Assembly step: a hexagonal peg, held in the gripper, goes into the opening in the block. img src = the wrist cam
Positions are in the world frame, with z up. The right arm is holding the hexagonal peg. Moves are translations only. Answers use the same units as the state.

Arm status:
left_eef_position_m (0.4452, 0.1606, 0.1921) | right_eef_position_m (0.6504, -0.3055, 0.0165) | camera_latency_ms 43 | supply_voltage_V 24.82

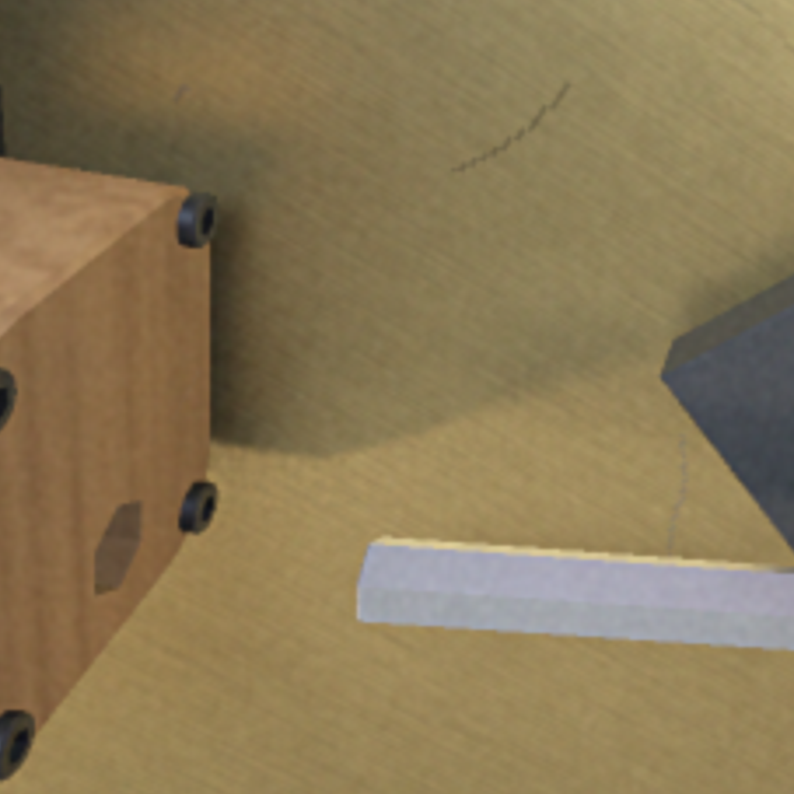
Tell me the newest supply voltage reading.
24.82 V
